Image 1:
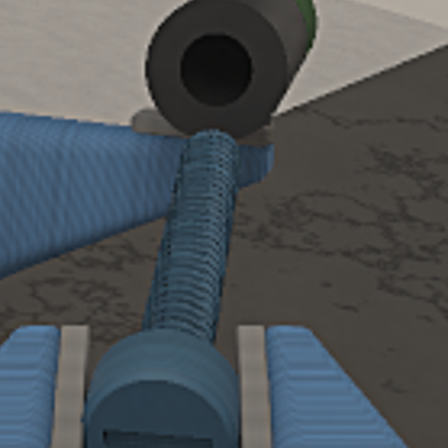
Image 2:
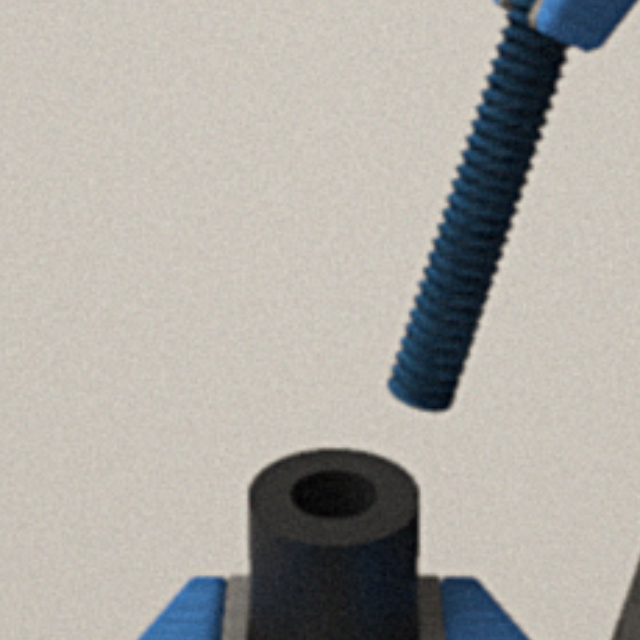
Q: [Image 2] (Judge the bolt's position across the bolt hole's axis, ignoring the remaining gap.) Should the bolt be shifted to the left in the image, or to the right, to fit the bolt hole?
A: It should be shifted to the left.
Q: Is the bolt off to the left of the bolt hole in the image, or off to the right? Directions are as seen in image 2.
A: It's off to the right.
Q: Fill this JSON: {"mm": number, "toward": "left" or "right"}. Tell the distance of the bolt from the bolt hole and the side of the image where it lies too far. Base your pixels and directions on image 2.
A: {"mm": 7.0, "toward": "right"}
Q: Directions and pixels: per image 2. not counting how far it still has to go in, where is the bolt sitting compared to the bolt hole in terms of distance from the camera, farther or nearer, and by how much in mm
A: farther, 1.4 mm
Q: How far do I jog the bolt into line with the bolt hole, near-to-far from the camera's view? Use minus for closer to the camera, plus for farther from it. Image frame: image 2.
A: -1.4 mm
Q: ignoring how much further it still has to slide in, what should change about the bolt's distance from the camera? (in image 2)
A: make it closer
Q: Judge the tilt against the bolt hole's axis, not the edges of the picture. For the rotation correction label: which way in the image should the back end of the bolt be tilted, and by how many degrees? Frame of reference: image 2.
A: Left, 16.0°
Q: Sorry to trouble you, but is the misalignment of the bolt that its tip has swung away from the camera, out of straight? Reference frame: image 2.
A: No
